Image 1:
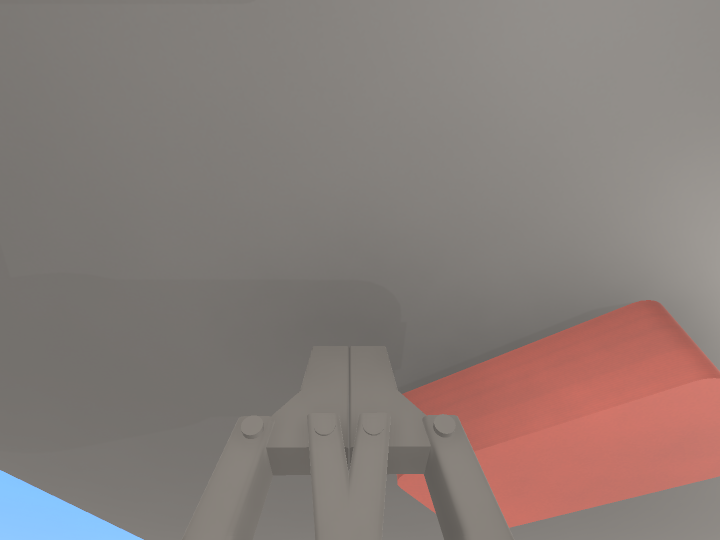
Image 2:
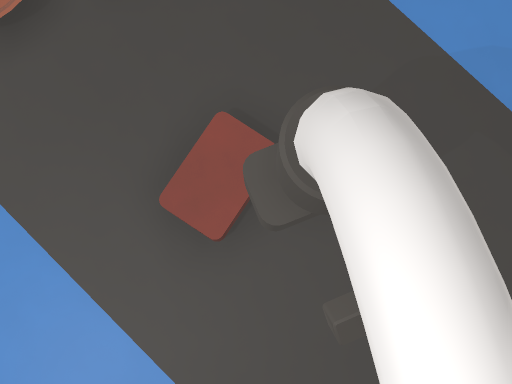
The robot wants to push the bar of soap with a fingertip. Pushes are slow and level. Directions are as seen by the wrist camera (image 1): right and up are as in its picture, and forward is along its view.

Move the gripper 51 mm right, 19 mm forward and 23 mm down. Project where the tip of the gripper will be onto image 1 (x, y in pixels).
(510, 418)

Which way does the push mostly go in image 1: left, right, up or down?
right

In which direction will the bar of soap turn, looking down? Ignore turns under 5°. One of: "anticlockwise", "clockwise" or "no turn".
no turn

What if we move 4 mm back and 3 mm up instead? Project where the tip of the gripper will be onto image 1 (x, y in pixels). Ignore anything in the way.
(348, 352)

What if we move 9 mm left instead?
(317, 361)

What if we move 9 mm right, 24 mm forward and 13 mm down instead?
(379, 383)

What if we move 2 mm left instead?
(343, 361)
